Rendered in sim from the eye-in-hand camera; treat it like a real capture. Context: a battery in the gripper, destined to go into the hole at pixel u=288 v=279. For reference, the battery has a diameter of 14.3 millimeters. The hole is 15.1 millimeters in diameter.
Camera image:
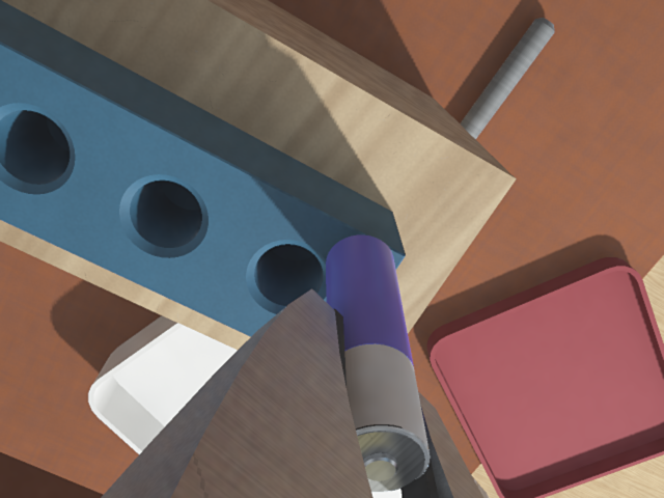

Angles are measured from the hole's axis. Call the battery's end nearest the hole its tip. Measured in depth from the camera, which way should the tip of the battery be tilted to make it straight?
Away from the camera
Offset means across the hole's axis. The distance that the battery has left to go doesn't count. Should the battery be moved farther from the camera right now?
Yes
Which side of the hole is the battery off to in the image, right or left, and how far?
Right, 15 mm
